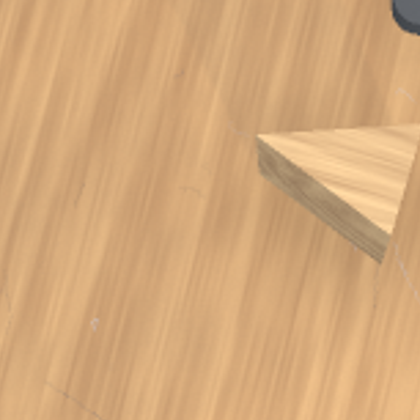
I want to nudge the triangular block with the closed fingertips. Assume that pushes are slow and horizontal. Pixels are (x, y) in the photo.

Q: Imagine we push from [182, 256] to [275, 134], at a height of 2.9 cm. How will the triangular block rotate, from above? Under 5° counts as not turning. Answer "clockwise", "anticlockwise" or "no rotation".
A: clockwise
